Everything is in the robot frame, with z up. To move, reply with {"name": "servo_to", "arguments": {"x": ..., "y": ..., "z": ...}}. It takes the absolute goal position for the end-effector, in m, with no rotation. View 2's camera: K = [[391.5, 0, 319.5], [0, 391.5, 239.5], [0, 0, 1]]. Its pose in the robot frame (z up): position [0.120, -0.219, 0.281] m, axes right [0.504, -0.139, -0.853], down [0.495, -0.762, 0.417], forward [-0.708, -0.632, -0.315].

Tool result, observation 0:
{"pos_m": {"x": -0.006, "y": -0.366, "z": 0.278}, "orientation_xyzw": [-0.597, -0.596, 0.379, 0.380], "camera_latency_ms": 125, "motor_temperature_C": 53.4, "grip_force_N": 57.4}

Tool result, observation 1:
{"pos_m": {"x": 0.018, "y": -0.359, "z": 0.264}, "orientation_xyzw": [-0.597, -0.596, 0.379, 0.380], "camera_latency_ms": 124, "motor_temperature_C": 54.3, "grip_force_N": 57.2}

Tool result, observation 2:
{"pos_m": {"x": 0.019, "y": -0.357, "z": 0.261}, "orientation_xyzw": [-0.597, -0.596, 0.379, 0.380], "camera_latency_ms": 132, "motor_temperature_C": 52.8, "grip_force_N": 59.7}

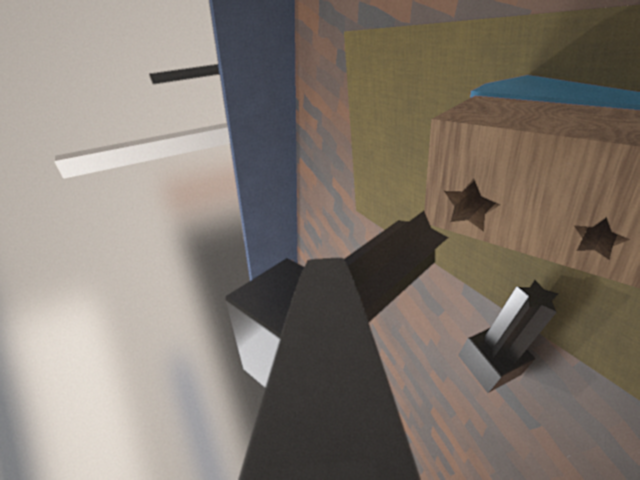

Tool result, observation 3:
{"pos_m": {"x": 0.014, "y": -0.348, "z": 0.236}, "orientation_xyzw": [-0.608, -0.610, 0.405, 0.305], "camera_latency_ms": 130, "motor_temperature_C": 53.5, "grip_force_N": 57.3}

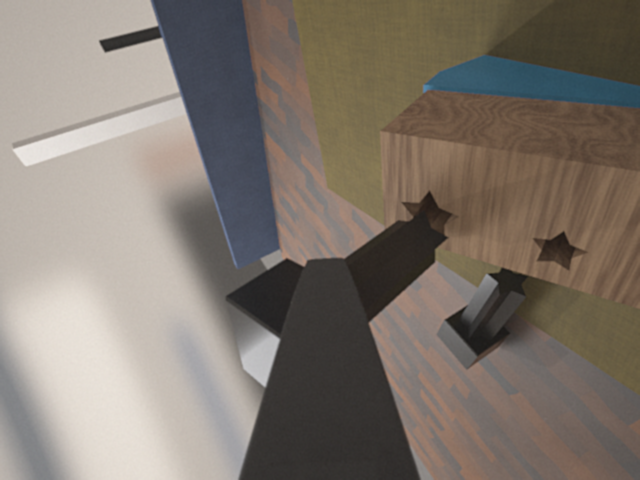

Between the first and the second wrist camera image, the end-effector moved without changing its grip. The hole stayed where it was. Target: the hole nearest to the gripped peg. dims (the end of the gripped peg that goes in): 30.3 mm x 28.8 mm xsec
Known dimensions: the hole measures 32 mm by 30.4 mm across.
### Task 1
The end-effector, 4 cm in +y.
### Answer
{"name": "servo_to", "arguments": {"x": 0.014, "y": -0.308, "z": 0.236}}
